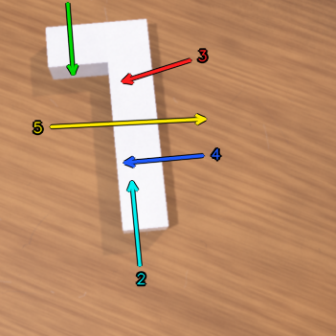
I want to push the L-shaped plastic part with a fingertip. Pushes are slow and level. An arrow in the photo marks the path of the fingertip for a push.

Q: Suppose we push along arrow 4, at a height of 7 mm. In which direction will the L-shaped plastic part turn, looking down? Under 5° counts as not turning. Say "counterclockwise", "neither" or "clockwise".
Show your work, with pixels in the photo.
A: The push goes from (202, 155) to (125, 162).
In the photo, it goes mostly left.
The center of mass is at (122, 108).
The push's line passes below the center of mass.
Pushing left, below the center of mass, turns it clockwise.
Answer: clockwise
